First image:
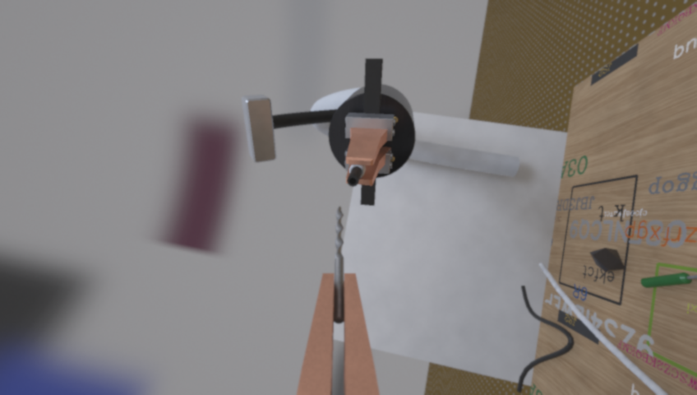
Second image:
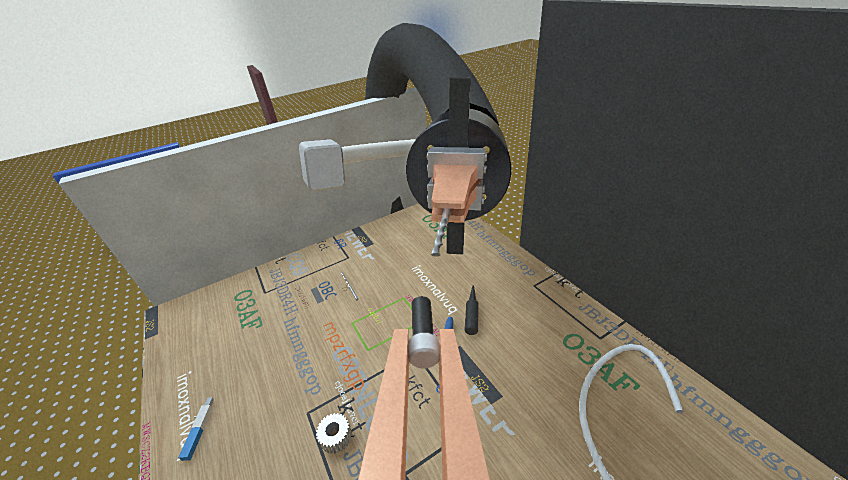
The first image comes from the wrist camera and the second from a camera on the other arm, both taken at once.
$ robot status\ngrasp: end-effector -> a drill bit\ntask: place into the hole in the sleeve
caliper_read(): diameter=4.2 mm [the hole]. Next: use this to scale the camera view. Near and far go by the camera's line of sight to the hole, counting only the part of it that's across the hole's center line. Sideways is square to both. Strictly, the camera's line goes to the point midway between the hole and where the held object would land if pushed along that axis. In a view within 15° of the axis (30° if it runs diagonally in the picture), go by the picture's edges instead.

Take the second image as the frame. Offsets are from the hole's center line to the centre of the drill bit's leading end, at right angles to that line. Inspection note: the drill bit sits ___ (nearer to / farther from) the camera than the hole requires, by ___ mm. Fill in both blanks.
Nearer to, 3 mm
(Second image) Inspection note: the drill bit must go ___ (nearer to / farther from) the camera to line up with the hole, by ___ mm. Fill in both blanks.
Farther from, 3 mm
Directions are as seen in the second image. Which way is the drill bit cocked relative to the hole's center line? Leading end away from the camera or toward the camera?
Toward
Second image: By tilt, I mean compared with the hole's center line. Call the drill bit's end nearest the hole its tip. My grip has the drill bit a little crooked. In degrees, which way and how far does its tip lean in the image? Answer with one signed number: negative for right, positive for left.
10°
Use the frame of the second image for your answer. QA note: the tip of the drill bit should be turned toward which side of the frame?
Right
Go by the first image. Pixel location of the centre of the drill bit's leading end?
(339, 209)
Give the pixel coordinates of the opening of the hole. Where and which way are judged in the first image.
(352, 181)
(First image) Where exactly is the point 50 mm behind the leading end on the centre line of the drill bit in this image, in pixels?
(339, 286)
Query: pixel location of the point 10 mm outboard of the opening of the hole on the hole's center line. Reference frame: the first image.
(350, 187)
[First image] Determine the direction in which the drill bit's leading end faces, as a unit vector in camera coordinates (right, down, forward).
[-0.02, -0.58, 0.81]
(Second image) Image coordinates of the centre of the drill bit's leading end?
(435, 254)
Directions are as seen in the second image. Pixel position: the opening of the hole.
(421, 303)
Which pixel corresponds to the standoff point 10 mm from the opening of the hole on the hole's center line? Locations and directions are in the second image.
(420, 284)
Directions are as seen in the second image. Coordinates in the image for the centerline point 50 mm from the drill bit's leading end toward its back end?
(447, 211)
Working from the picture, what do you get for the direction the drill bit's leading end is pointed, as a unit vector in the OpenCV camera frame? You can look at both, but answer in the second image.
[-0.15, 0.43, -0.89]
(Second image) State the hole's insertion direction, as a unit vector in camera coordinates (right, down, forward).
[0.05, 0.59, -0.81]
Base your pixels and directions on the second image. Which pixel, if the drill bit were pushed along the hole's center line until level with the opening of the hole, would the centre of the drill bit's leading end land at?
(440, 296)
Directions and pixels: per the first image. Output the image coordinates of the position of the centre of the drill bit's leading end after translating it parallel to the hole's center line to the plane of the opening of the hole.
(347, 191)
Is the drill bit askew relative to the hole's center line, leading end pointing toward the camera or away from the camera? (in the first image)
Toward
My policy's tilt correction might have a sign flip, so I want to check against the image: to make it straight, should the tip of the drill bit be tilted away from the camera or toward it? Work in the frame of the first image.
The tip should be tilted away from the camera.
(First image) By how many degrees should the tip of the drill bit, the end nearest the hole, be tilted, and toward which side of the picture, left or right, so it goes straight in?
14° to the right
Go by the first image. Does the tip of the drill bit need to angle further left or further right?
Further right
